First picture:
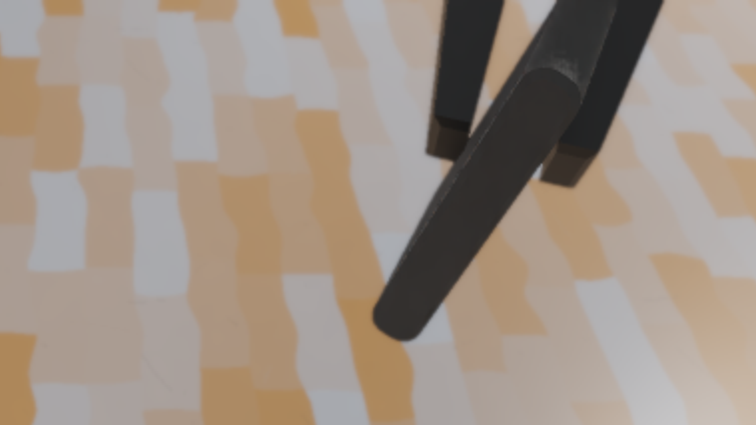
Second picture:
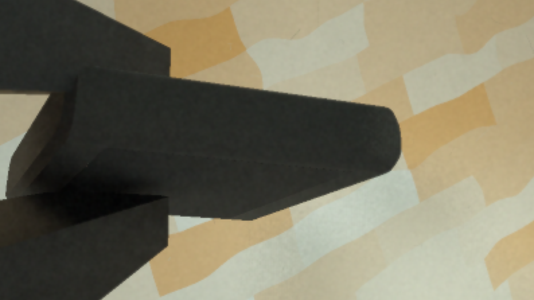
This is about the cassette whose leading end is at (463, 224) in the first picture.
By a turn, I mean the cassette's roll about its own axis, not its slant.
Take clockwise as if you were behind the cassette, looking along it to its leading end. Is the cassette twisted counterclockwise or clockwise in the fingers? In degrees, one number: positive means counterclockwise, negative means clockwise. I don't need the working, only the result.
16
